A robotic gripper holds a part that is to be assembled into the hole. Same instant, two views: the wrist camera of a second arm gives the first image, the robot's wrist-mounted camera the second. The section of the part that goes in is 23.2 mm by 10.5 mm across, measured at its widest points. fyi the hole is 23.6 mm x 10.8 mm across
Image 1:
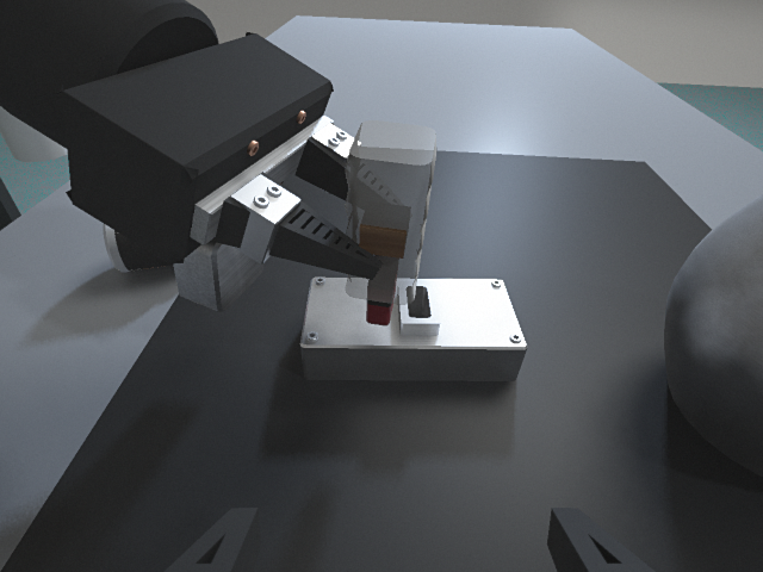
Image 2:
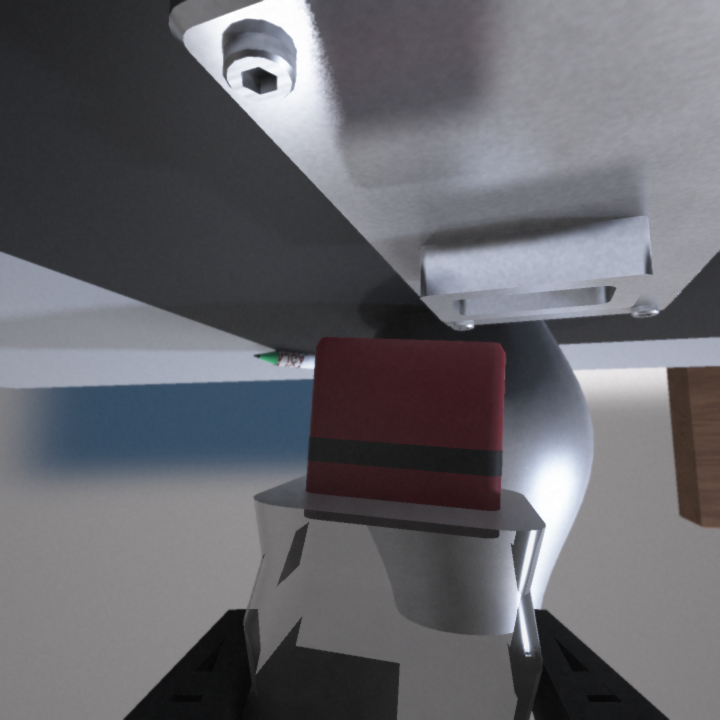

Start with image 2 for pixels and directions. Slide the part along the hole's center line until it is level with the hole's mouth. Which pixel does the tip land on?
(409, 277)
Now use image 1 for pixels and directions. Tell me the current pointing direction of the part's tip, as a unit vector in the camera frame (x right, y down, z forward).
[-0.06, 0.72, 0.69]
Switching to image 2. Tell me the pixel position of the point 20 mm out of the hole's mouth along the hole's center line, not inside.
(536, 430)
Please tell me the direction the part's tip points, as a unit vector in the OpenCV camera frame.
[0.06, -0.99, 0.09]
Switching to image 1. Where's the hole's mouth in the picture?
(418, 301)
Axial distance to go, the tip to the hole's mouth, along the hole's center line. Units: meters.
0.009 m
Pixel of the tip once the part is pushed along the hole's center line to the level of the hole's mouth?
(380, 321)
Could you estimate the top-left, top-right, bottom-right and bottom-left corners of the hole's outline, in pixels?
(405, 285), (426, 286), (431, 318), (408, 317)
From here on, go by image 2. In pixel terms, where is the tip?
(410, 345)
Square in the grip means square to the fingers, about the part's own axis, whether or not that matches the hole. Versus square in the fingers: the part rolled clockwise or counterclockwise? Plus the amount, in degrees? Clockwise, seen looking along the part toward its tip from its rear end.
Counterclockwise, 11 degrees
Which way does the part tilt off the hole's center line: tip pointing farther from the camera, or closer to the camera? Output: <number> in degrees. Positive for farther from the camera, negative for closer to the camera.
-2
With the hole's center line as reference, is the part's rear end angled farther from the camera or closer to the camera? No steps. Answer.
Farther
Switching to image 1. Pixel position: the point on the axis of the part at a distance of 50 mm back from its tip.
(388, 213)
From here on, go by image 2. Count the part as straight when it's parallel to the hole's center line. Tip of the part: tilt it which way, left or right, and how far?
4° to the left
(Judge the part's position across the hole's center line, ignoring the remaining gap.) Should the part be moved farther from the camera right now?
Yes
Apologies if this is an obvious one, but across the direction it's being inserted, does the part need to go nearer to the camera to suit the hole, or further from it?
further
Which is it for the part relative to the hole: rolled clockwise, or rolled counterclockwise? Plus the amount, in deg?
Clockwise, 9 degrees
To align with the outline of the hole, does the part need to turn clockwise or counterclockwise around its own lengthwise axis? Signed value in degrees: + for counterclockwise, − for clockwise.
9
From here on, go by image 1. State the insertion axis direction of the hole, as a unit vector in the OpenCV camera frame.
[-0.03, 0.77, 0.63]
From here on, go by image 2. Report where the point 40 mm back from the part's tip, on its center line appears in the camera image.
(393, 670)
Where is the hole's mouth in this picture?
(529, 302)
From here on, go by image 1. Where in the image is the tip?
(381, 306)
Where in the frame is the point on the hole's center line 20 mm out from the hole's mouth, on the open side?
(421, 268)
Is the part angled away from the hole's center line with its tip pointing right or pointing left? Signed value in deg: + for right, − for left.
-2
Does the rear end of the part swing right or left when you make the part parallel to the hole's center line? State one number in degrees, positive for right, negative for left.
-2
